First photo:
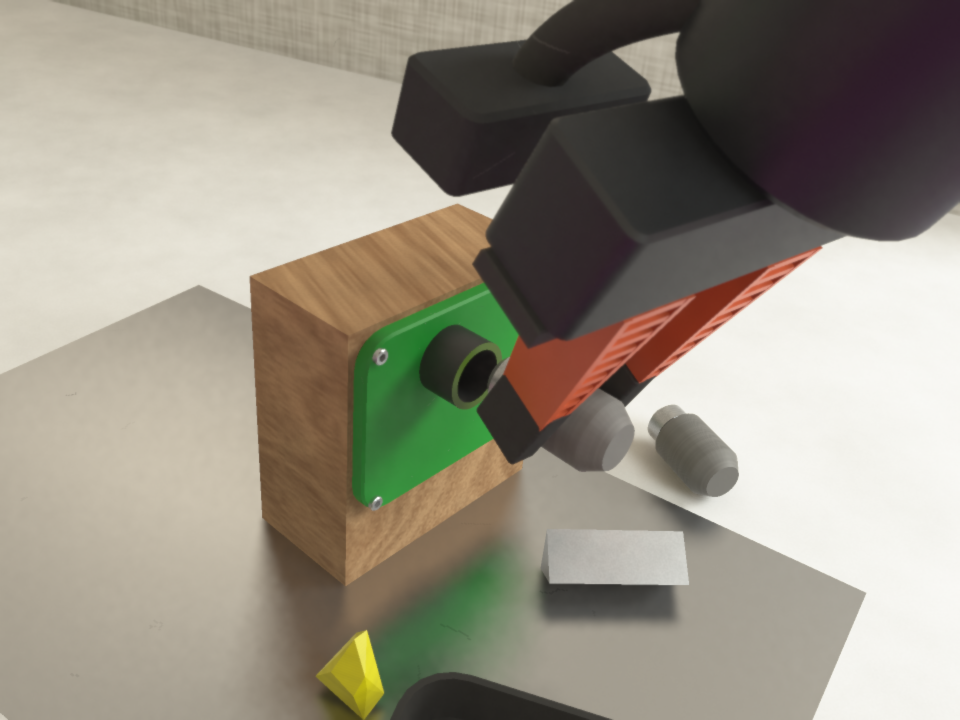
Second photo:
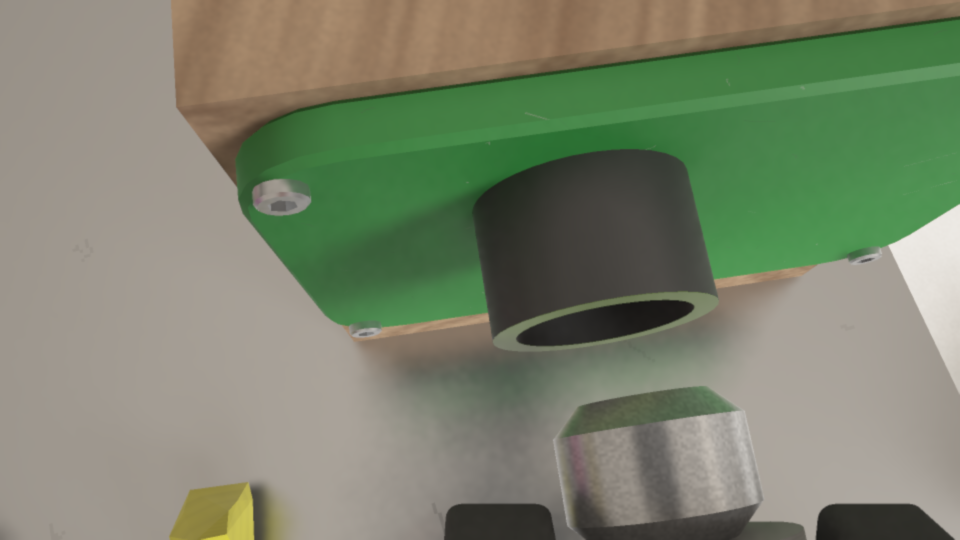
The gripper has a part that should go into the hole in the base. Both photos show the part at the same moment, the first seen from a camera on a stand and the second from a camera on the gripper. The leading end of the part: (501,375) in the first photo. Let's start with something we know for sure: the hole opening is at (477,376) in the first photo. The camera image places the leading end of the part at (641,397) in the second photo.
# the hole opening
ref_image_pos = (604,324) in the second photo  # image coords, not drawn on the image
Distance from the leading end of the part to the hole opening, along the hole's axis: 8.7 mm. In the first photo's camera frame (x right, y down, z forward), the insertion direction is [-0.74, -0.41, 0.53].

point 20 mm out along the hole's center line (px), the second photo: (642,514)
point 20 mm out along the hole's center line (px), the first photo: (523,402)
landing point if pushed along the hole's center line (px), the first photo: (481,364)

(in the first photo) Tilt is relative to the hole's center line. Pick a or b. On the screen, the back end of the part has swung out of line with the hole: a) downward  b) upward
a

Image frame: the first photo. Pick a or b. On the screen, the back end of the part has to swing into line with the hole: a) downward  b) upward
b

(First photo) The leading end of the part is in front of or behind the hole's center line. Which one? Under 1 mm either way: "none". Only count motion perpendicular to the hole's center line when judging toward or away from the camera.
in front
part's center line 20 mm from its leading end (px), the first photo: (548,404)
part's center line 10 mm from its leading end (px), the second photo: (661,499)

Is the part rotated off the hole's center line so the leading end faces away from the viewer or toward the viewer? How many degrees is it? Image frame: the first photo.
1 degree toward
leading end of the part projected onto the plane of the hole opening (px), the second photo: (623,314)
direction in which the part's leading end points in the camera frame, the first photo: [-0.73, -0.45, 0.52]
